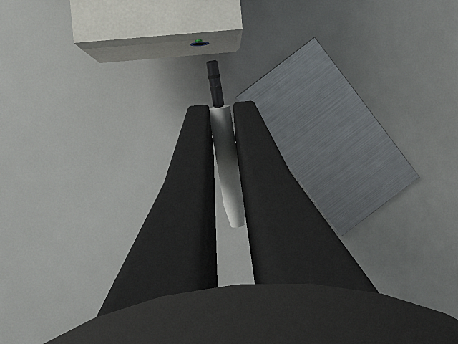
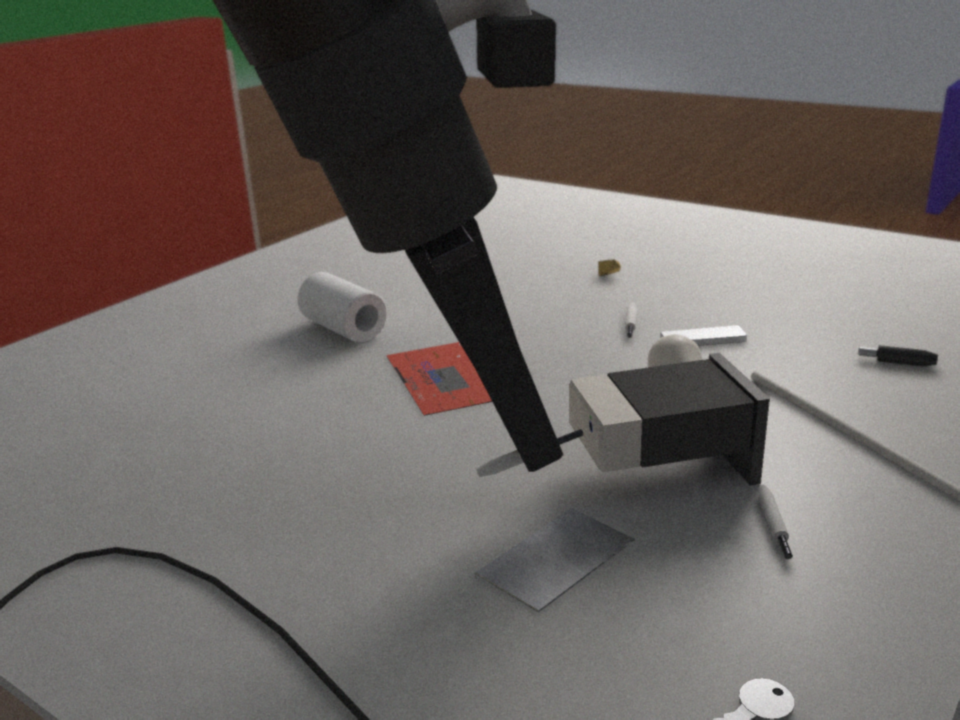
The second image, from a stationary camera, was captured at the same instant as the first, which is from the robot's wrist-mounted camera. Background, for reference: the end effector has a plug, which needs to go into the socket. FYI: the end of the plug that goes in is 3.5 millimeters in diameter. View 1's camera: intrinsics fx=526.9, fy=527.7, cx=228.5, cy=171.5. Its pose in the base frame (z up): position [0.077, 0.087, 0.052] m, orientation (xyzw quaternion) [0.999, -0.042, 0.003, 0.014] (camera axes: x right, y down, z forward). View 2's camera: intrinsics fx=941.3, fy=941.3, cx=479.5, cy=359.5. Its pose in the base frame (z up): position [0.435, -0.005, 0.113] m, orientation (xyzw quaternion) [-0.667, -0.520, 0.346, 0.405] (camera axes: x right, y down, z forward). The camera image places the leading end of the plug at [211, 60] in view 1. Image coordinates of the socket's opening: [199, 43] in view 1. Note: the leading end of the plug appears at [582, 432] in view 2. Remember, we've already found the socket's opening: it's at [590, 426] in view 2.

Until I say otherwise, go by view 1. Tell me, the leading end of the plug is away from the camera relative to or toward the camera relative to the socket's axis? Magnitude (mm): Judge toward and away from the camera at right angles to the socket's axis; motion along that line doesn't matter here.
0.4 mm away
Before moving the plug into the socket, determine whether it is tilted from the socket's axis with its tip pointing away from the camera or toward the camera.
toward
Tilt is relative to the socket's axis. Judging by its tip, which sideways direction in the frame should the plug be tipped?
Right
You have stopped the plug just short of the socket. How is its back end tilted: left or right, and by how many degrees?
Right, 4°
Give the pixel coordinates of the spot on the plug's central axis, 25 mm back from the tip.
[224, 142]
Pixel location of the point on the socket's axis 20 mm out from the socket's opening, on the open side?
[205, 111]
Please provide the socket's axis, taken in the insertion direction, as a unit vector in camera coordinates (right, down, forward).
[-0.08, -1.00, -0.03]
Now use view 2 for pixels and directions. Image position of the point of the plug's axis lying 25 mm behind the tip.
[532, 451]
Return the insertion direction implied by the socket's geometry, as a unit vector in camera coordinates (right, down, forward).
[0.97, -0.13, 0.18]
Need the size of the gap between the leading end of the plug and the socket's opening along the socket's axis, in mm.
5.1
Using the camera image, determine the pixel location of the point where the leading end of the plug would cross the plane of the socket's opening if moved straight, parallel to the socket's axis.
[593, 430]
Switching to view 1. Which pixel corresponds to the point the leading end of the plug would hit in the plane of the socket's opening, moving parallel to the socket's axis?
[210, 43]
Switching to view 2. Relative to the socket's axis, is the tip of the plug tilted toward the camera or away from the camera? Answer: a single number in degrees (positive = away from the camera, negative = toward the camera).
-3
